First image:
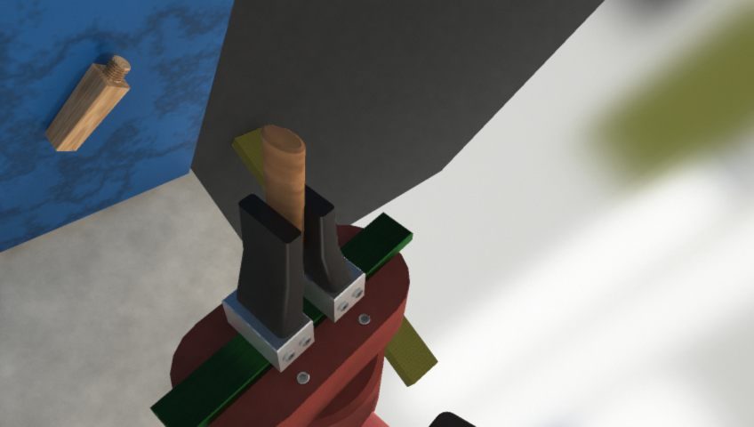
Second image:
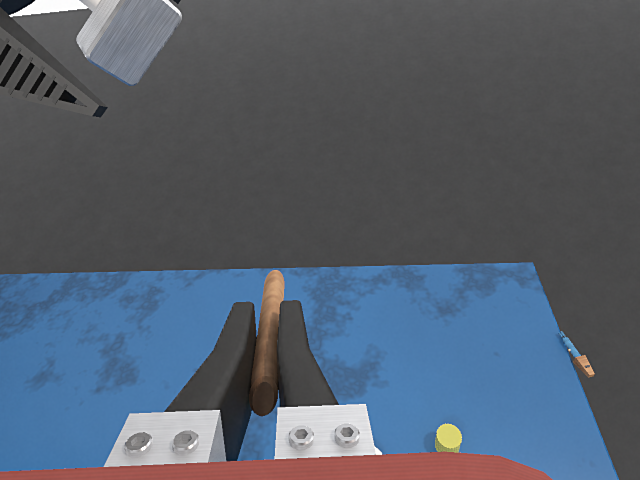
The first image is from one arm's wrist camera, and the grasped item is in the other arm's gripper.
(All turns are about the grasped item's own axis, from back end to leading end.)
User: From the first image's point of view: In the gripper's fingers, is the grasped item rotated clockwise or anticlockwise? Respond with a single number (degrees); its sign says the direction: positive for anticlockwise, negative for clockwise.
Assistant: 8
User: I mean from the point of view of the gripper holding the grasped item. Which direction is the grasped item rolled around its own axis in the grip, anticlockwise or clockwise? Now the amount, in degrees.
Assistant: Clockwise, 8°
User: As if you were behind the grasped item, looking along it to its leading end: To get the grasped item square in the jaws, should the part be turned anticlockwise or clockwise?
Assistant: Anticlockwise
